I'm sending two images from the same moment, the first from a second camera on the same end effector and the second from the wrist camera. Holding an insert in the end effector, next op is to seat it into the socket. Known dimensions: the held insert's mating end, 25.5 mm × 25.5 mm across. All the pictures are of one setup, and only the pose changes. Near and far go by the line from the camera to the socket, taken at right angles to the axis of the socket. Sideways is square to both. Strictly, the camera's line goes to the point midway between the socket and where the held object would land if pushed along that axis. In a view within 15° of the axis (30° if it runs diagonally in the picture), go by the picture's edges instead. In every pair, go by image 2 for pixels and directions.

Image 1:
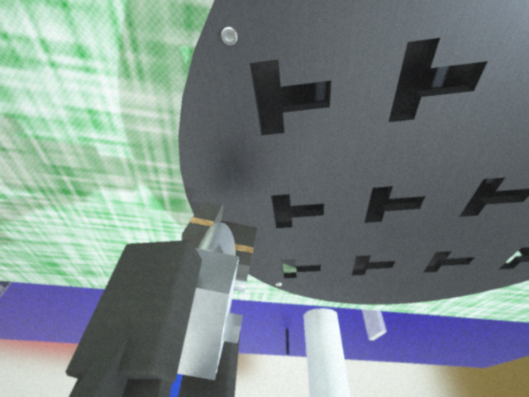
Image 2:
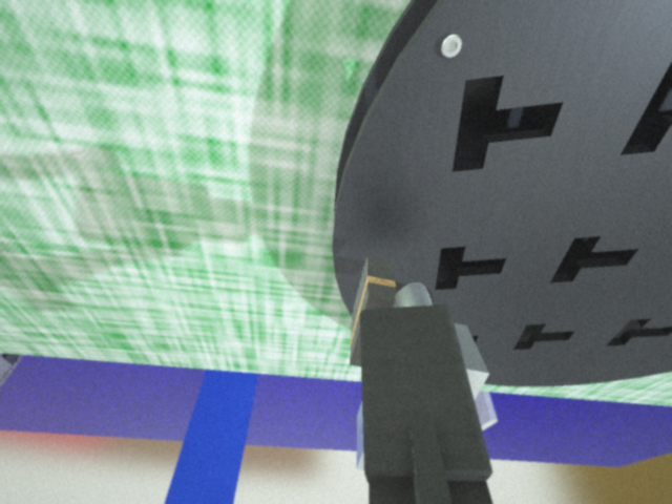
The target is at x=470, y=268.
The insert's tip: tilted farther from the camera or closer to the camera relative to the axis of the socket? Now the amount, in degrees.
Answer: Farther, 20 degrees
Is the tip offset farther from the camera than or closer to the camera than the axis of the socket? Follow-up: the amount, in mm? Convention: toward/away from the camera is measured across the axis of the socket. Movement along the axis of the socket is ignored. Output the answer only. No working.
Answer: Closer, 16 mm
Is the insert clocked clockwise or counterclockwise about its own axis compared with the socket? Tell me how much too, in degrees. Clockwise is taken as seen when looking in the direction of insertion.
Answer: Clockwise, 17 degrees
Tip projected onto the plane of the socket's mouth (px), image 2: x=389, y=259

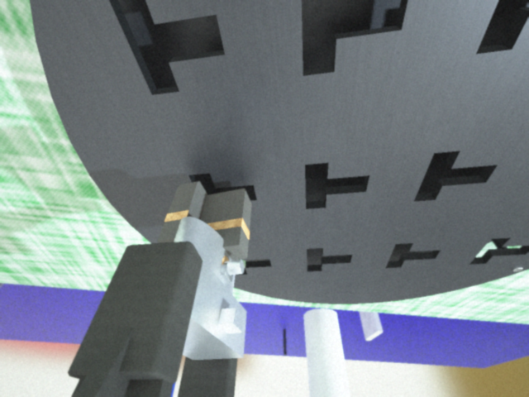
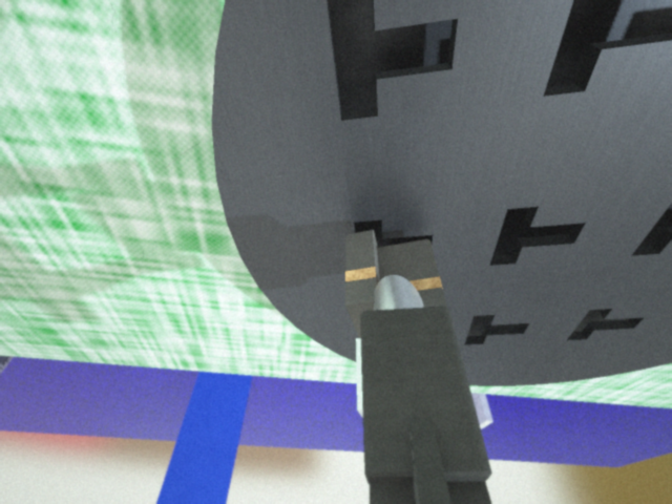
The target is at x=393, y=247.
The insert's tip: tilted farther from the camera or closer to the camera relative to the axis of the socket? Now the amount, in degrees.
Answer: 0 degrees
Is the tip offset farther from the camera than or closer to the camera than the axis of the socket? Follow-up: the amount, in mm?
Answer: Closer, 3 mm
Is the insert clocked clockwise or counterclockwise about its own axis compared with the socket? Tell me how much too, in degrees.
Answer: Counterclockwise, 8 degrees
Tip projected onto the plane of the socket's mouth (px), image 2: x=390, y=242
